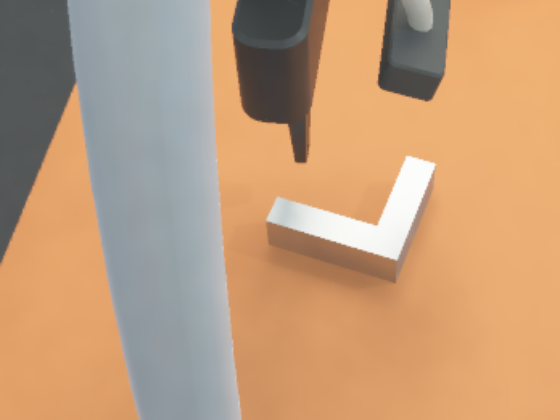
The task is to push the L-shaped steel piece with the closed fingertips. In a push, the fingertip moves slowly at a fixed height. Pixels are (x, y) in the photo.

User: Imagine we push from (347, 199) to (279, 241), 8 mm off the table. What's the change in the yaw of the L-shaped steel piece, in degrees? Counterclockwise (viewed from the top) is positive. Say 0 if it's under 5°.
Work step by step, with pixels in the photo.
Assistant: In the photo, it goes mostly left.
The center of mass is at (364, 226). Projected to the push's height, it's at (364, 231).
The push's line passes above the center of mass.
Pushing left, above the center of mass, turns it counterclockwise.
Answer: 23
